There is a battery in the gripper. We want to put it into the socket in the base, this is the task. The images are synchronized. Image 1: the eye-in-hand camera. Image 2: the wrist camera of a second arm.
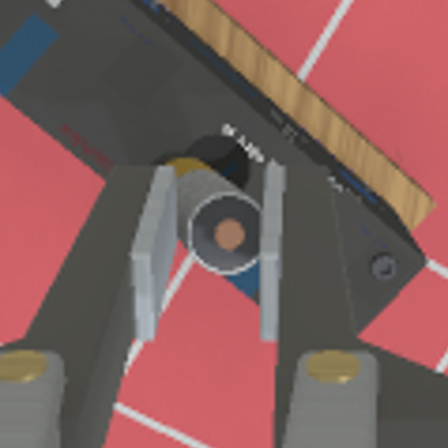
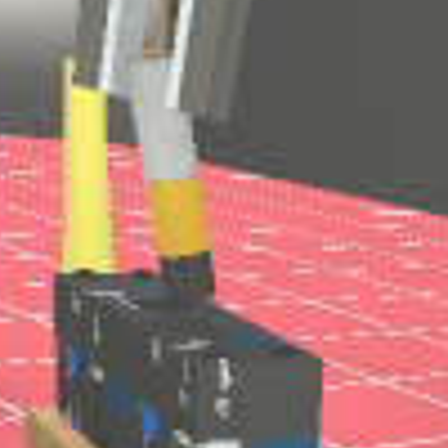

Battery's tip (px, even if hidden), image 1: (175, 183)
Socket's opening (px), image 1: (215, 168)
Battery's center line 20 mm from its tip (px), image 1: (196, 203)
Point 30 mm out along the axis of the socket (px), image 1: (225, 225)
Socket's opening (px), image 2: (159, 305)
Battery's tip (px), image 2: (191, 296)
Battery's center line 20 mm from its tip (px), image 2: (174, 192)
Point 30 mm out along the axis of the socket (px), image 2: (159, 146)
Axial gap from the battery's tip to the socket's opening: 2 mm
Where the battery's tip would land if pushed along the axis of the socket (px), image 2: (191, 308)
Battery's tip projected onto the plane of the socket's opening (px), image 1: (175, 179)
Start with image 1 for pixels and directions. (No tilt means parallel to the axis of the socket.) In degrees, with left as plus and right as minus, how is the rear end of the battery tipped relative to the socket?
-8°
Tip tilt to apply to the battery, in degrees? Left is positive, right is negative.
-8°
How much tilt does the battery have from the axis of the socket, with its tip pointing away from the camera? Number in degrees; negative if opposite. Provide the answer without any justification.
7
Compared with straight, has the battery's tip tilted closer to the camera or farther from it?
Farther from the camera.
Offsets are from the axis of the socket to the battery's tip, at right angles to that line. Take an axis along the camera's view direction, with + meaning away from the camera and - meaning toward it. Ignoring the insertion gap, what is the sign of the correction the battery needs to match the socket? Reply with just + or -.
-
